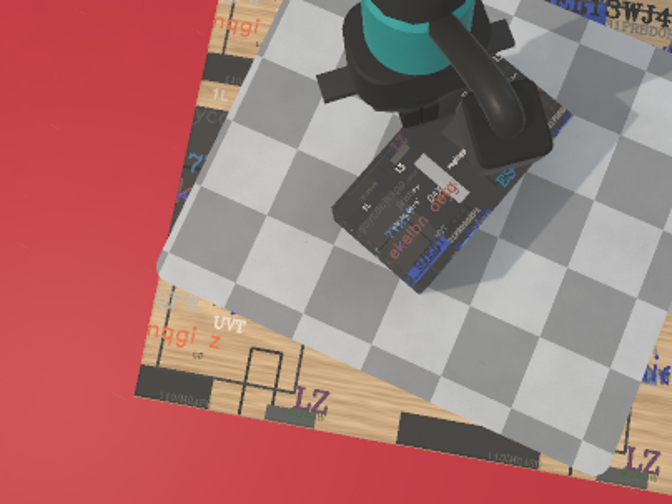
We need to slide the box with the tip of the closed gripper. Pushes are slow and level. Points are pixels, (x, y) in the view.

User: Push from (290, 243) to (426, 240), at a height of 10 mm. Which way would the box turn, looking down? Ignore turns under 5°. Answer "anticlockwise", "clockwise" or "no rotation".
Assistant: anticlockwise

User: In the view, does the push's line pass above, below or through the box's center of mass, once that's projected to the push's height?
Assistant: Below it

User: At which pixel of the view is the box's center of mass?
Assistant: (449, 170)
